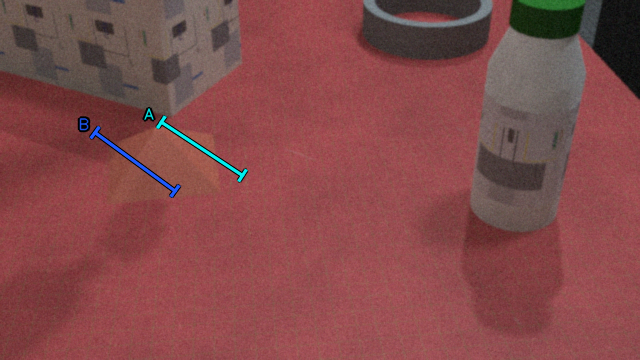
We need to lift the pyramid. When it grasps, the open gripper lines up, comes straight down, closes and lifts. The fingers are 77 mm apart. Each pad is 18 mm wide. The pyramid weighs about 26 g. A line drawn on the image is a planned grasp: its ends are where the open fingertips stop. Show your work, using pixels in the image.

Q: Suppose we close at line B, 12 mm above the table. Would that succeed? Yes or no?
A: Open fingertips: [95, 132] and [175, 191]
Way in: clear.
The fingers overlap it by 8 mm from their tips.
They meet a corner or a slope.
That's too steep for friction to hold.
Answer: No
